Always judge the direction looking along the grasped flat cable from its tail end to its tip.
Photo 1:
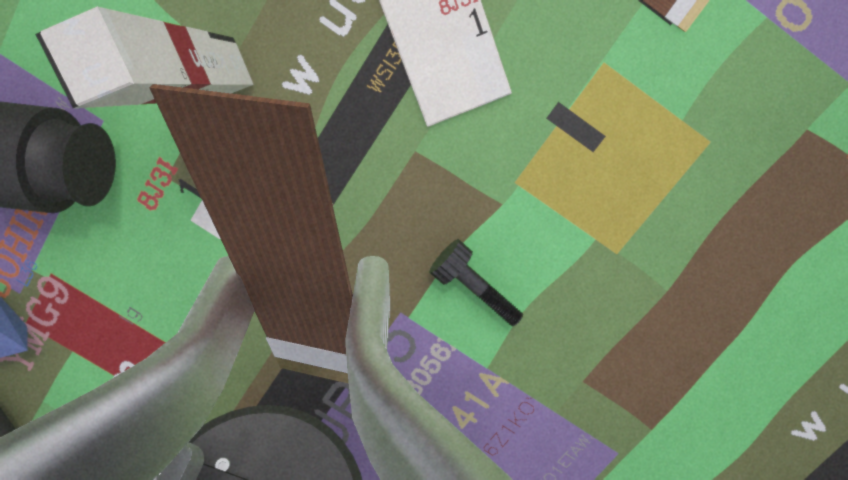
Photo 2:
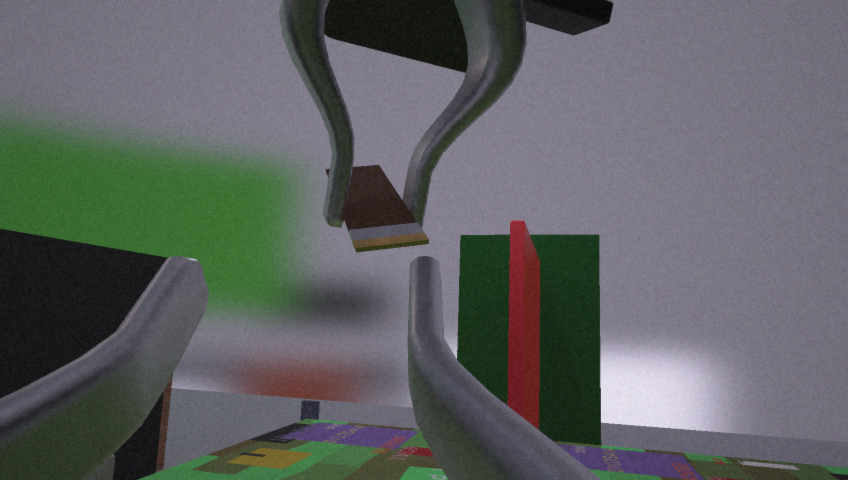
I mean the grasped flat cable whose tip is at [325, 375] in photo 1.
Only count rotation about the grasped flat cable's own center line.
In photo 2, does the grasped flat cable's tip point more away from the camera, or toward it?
toward
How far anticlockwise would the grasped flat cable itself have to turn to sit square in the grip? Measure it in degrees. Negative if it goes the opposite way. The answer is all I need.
15
